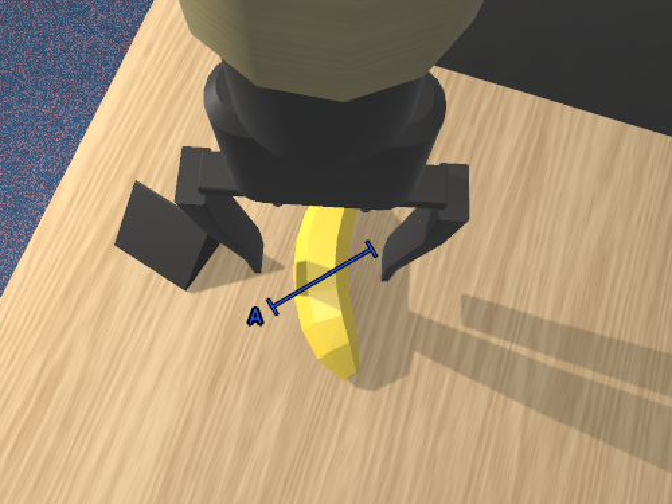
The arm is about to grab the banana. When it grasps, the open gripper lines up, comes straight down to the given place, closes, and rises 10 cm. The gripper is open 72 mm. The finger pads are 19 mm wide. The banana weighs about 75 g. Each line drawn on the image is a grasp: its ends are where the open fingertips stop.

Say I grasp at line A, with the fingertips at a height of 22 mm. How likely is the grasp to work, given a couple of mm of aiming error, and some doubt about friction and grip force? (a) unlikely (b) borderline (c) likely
a
